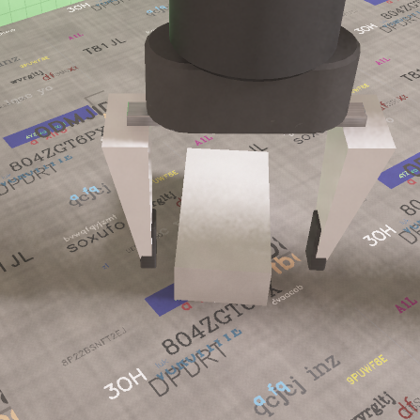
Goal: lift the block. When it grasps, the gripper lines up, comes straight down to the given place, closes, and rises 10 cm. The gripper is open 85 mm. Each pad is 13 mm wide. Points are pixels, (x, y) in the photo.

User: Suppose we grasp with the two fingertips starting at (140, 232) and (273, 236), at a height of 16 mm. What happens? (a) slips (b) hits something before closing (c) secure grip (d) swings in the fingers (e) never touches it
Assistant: c
